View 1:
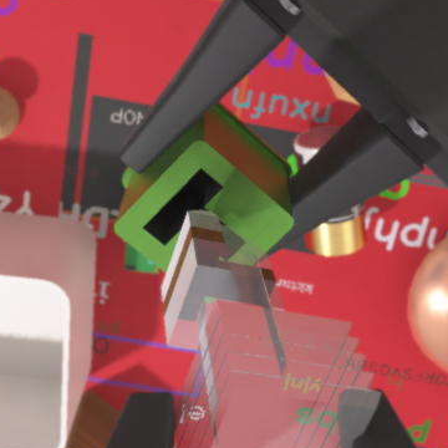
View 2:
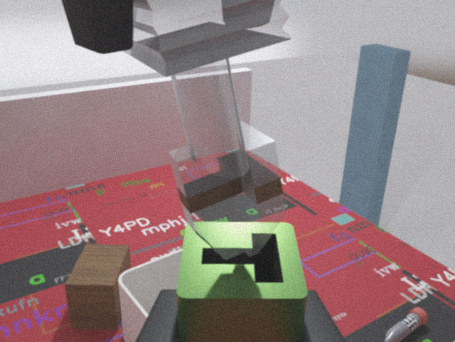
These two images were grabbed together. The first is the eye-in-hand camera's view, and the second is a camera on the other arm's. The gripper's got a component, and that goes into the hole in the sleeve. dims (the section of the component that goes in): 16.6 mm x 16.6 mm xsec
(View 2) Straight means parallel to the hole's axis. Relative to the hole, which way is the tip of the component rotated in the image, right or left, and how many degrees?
Right, 11.2 degrees

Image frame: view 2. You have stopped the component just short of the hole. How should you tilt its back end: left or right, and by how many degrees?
Right, 11.2°

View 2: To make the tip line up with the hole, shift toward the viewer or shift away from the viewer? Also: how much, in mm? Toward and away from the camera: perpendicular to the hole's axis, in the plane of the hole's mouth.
away, 1.7 mm

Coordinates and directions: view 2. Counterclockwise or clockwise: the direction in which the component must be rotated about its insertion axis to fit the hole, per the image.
clockwise

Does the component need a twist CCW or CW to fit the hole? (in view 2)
It needs a 25.1° twist CW.

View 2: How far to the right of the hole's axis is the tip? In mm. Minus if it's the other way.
-0.7

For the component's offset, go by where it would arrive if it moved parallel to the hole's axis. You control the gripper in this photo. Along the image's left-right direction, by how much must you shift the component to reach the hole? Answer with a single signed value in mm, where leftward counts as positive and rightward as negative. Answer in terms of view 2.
-0.7 mm
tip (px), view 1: (212, 227)
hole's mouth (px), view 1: (204, 225)
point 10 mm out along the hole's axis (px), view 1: (202, 249)
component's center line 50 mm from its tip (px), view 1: (256, 430)
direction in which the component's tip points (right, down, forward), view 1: [-0.17, -0.48, 0.86]
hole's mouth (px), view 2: (240, 255)
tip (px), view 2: (237, 251)
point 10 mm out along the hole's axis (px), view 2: (241, 217)
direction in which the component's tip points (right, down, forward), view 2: [0.18, 0.88, 0.45]
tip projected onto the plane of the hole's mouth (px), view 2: (237, 260)
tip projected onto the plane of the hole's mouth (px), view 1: (212, 222)
